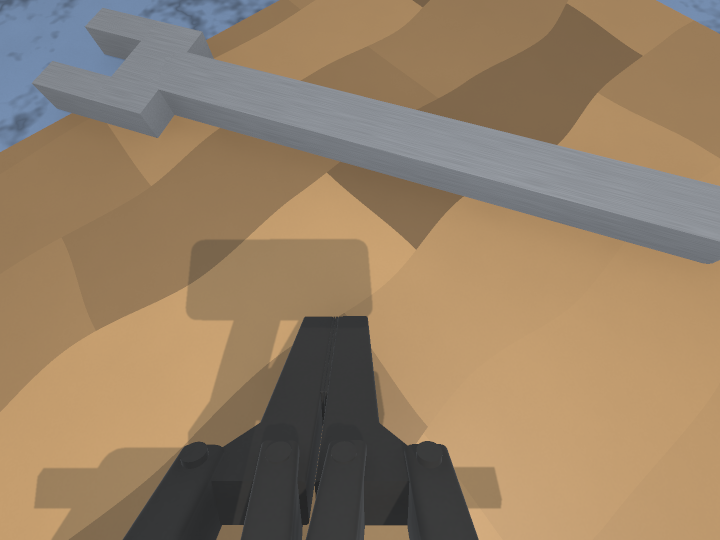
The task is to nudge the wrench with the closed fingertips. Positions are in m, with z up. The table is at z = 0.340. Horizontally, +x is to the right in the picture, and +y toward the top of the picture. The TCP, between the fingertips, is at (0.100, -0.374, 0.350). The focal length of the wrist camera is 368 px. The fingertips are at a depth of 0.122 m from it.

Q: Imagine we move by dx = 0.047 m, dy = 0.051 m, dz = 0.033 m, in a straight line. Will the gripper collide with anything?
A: No.
